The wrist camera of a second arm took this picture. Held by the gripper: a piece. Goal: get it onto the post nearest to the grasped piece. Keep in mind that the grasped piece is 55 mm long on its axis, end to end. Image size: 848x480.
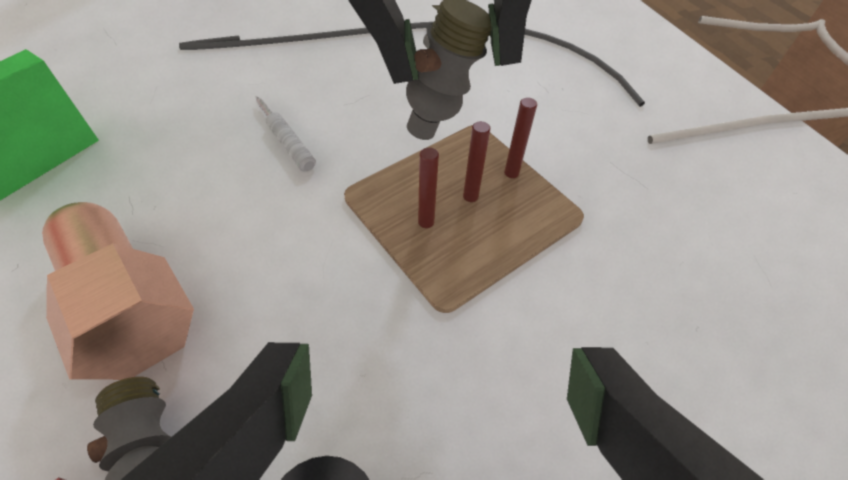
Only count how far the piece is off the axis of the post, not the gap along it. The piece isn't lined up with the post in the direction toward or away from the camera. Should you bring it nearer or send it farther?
Nearer
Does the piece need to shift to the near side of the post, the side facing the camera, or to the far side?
near
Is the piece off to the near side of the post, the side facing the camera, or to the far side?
far
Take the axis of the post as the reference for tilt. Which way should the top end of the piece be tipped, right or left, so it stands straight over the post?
It should be tipped left.
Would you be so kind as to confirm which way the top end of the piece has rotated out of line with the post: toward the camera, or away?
Away
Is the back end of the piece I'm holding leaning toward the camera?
No.
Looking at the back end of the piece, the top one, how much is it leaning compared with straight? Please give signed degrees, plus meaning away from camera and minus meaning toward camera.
+5°
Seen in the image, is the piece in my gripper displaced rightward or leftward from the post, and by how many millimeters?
Leftward, 4.3 mm
